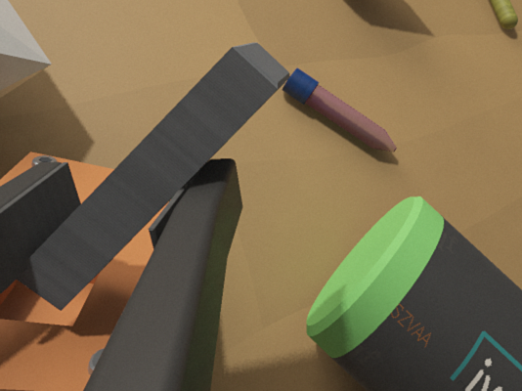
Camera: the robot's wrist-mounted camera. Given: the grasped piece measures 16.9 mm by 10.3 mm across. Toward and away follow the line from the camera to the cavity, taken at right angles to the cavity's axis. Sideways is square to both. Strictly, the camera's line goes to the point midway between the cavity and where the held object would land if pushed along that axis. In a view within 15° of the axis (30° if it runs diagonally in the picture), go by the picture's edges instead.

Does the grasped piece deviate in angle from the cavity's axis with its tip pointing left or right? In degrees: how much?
left, 24 degrees
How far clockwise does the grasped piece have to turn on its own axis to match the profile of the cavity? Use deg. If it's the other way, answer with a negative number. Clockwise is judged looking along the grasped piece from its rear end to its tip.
-13
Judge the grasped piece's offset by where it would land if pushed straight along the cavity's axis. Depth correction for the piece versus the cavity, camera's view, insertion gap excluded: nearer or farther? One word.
farther
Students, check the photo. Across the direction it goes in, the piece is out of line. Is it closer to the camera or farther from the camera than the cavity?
Closer
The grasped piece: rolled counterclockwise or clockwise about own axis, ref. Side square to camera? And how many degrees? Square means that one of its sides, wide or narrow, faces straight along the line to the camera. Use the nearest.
clockwise, 4 degrees
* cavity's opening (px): (50, 277)
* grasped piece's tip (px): (63, 270)
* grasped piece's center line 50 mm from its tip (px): (237, 90)
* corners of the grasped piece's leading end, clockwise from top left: (16, 279), (68, 238), (102, 264), (57, 308)
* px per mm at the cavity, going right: 5.8
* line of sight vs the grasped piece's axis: 50 degrees
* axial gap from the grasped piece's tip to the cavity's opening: 7.2 mm
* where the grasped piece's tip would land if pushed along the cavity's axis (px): (56, 299)
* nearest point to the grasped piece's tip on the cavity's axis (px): (57, 249)
